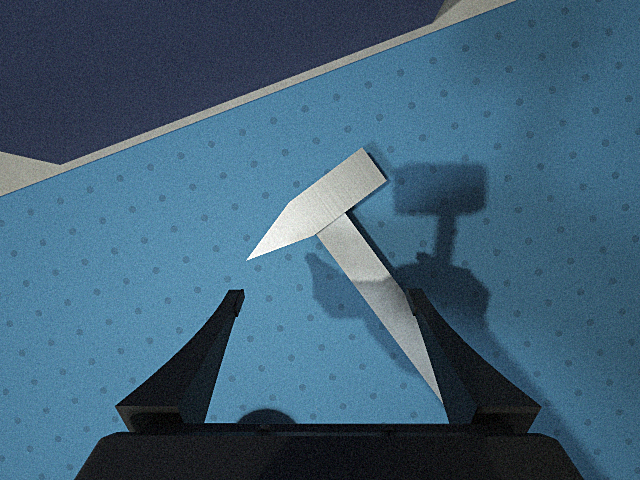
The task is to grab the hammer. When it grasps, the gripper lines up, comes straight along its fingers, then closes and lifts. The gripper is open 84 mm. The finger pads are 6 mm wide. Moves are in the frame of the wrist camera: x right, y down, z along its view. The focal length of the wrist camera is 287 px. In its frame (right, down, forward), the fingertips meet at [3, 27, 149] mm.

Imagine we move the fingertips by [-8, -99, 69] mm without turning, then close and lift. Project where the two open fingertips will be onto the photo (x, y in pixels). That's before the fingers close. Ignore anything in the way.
[258, 146] and [368, 145]

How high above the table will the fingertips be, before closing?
27 mm

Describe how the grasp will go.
A finger catches its edge, and pushes it aside.

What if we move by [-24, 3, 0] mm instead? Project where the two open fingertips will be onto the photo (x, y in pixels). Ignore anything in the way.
[197, 298] and [358, 298]

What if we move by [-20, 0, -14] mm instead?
[195, 298] and [373, 297]

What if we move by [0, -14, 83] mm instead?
[271, 256] and [375, 256]

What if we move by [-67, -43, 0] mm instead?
[116, 211] and [276, 209]

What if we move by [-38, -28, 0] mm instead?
[172, 238] and [332, 237]

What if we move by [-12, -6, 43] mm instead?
[243, 272] and [368, 271]

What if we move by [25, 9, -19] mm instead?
[288, 320] and [473, 319]

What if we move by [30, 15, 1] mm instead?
[301, 321] and [462, 321]
